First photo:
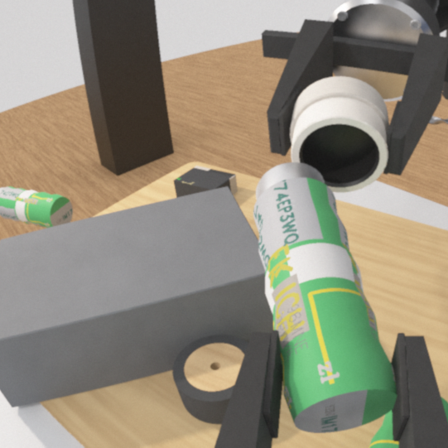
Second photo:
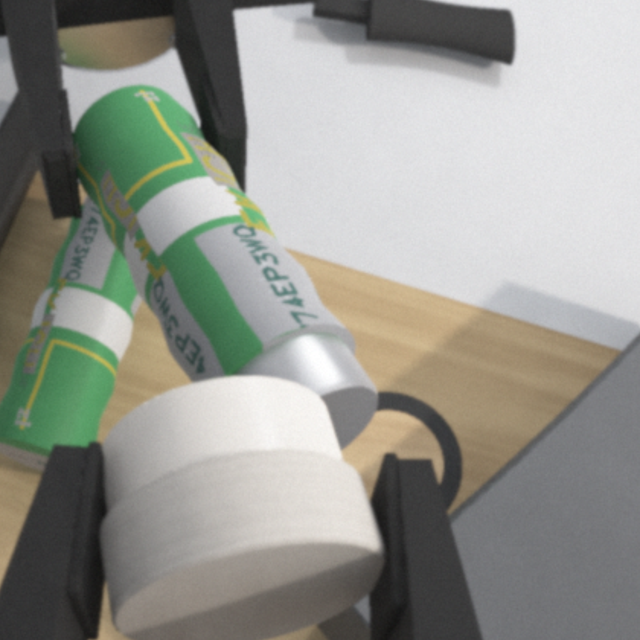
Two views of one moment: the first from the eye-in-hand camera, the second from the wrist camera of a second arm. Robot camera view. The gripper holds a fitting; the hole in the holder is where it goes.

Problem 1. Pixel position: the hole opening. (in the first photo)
(339, 157)
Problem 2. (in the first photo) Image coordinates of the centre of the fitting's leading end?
(290, 188)
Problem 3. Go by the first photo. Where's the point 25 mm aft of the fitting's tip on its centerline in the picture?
(302, 241)
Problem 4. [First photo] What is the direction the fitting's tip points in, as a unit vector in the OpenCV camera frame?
[-0.23, -0.68, 0.70]
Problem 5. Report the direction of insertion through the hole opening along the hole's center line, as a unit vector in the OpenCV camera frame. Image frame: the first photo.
[0.02, -0.70, 0.71]
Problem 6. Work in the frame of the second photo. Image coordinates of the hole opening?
(215, 443)
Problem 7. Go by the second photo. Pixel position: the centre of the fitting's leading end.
(315, 434)
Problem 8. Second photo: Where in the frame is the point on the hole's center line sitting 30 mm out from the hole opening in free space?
(180, 285)
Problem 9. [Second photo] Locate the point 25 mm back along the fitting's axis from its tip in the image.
(244, 321)
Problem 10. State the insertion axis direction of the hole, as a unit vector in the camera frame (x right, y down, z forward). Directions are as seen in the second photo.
[0.20, 0.69, -0.70]
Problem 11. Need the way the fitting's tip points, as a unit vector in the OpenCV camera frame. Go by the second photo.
[0.44, 0.64, -0.63]
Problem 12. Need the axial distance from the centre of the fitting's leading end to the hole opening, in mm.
4.5
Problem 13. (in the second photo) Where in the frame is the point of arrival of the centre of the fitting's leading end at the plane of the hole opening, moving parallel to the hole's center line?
(323, 459)
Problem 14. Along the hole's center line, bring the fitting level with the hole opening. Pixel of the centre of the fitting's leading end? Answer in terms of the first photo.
(291, 180)
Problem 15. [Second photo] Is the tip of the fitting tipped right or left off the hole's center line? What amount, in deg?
14 deg right
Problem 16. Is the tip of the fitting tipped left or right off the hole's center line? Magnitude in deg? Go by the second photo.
14 deg right
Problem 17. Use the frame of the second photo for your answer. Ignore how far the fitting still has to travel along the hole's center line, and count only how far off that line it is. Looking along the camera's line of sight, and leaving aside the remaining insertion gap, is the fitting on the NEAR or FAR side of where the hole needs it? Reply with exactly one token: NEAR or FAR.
FAR
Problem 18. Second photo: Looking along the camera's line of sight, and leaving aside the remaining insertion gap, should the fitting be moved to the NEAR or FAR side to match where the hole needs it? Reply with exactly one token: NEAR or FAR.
NEAR
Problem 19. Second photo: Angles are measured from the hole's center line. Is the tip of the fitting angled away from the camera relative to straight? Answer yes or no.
yes
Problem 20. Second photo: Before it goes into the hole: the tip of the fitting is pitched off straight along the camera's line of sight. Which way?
Away from the lens
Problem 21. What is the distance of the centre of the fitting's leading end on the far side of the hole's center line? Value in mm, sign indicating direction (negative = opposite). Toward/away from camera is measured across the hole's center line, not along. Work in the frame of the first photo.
11.8
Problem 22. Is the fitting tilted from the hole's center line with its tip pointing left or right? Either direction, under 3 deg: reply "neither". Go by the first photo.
Left
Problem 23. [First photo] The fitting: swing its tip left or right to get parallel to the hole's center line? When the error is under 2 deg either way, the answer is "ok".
Right
